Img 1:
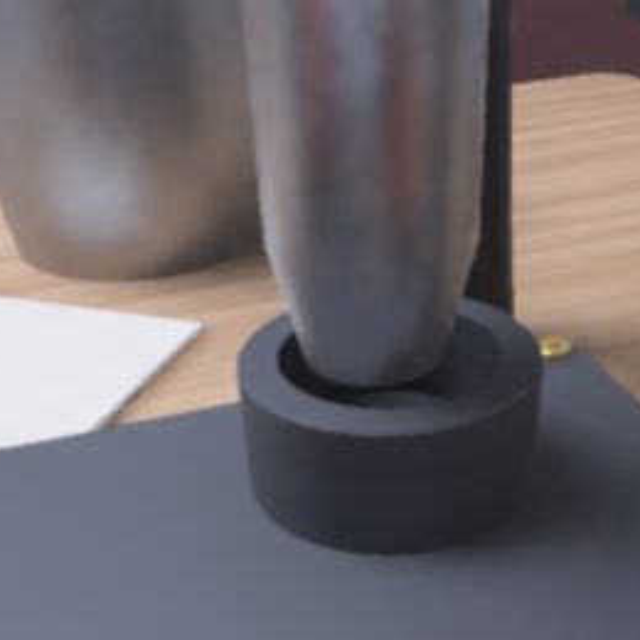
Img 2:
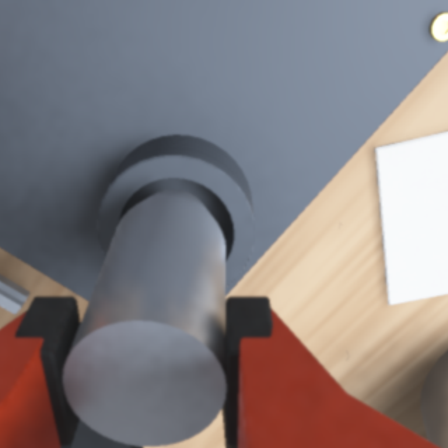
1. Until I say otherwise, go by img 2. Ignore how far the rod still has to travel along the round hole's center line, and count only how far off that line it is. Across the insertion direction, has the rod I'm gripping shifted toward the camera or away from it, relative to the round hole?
It has shifted toward the camera.
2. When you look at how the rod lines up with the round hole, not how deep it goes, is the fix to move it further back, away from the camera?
Yes
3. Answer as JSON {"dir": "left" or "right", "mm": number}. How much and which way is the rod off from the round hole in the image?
{"dir": "left", "mm": 1.0}
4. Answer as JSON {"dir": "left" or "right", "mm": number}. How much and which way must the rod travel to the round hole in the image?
{"dir": "right", "mm": 1.0}
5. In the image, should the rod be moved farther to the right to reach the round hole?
Yes
